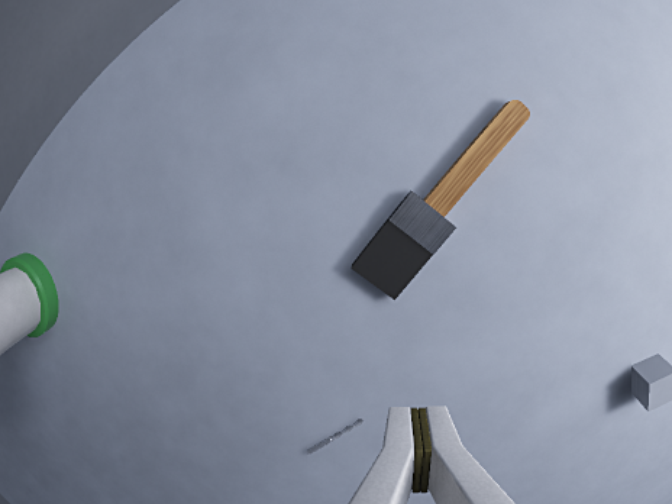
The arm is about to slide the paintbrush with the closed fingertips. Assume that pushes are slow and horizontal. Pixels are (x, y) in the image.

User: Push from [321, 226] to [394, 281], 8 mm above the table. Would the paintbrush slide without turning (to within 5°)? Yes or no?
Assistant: No
